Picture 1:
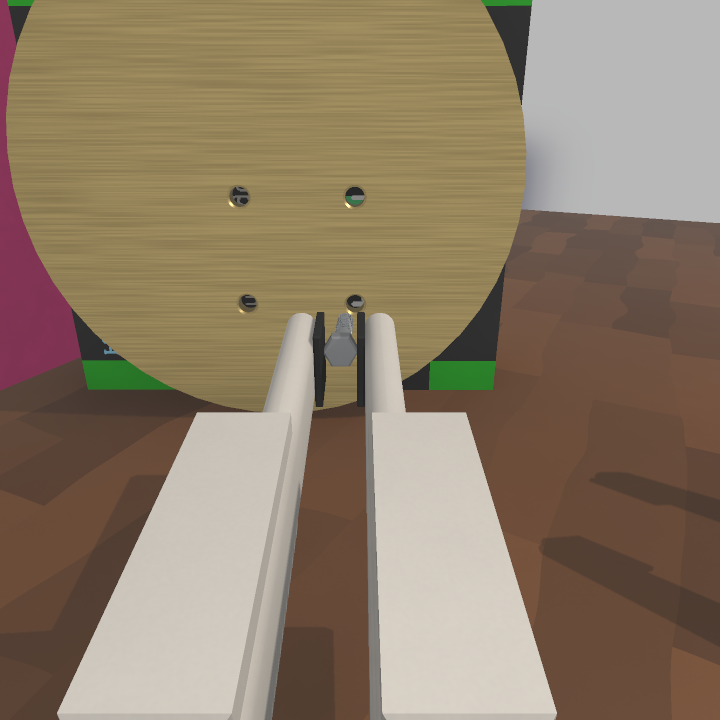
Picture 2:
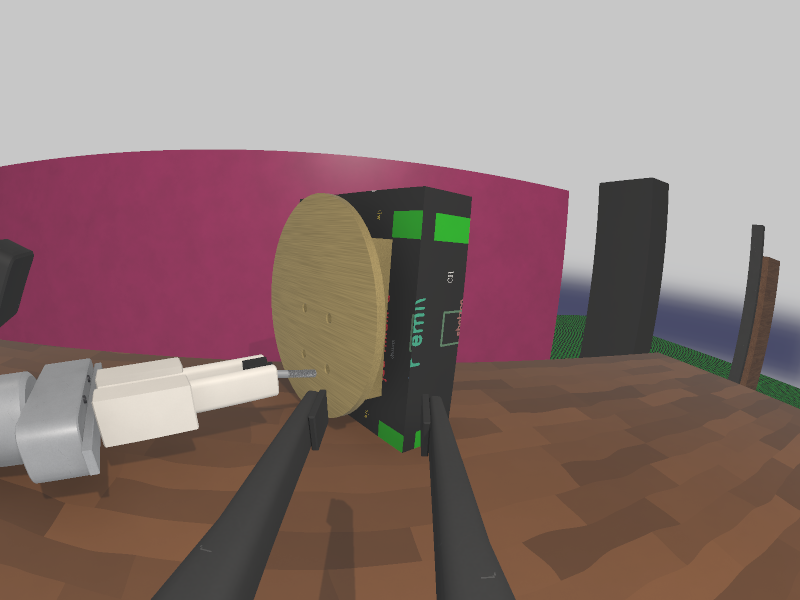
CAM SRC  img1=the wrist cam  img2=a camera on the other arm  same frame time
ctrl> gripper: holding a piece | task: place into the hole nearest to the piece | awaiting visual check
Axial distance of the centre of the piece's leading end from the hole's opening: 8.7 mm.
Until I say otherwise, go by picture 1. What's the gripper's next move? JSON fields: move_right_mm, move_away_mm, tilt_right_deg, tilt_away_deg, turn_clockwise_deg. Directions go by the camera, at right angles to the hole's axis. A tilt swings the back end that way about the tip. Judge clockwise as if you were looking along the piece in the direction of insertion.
{"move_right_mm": 3.3, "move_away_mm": -3.6, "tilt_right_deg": 1, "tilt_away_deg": 7, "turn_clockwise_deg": 0}
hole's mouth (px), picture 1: [355, 304]
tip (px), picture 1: [345, 320]
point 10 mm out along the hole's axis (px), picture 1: [354, 312]
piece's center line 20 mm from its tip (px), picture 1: [343, 332]
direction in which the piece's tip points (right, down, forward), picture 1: [0.01, -0.28, 0.96]
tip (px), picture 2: [314, 373]
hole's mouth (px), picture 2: [327, 369]
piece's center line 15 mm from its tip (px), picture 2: [297, 373]
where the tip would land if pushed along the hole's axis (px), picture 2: [324, 371]
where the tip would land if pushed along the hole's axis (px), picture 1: [346, 312]
